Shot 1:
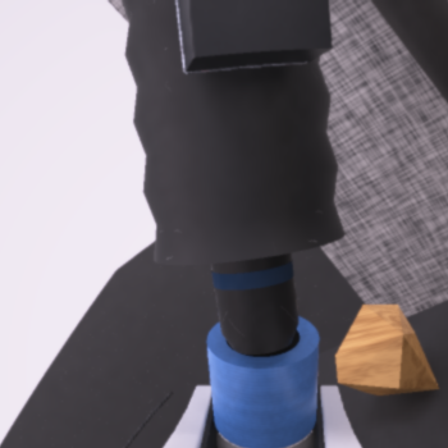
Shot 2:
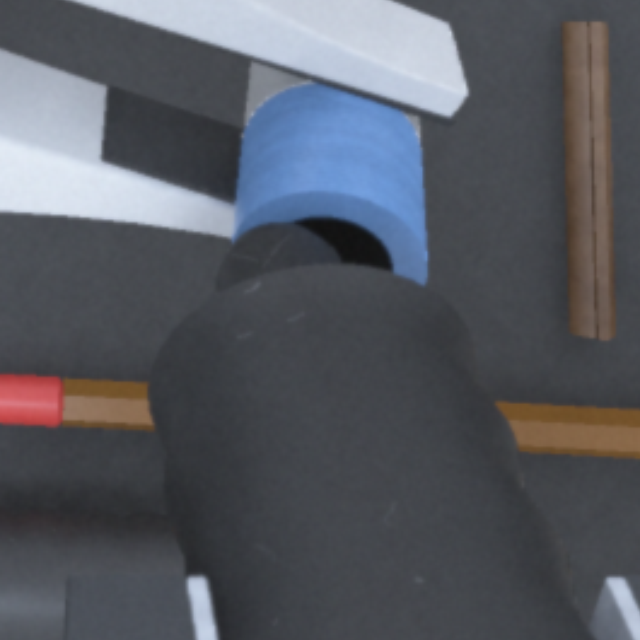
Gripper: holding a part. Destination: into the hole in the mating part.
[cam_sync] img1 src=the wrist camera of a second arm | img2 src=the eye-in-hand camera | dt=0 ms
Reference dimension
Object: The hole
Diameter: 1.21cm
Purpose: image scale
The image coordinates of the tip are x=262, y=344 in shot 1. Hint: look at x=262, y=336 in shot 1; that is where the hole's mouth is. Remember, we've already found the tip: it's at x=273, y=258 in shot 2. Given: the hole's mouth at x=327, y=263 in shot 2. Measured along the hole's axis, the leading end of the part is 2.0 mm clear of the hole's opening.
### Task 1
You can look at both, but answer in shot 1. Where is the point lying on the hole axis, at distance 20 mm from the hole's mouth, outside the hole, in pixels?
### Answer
x=260, y=219
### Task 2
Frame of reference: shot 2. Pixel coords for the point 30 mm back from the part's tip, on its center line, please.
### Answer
x=355, y=537
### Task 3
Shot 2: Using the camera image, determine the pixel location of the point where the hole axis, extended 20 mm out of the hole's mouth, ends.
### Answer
x=322, y=435
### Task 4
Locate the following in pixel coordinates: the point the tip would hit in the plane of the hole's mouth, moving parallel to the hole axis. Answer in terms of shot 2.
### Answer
x=274, y=243
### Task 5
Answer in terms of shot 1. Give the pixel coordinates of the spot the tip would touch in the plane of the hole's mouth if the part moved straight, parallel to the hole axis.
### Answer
x=262, y=354
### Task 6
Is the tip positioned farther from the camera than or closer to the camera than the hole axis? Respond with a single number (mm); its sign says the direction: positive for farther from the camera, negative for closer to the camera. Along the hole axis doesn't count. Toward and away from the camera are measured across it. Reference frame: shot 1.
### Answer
-5.3
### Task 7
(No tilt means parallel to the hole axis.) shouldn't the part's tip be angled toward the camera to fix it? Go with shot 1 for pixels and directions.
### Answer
no
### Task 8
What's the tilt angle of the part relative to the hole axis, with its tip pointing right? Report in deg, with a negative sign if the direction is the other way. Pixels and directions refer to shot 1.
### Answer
6
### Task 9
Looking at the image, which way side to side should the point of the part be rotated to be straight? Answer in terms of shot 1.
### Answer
Left
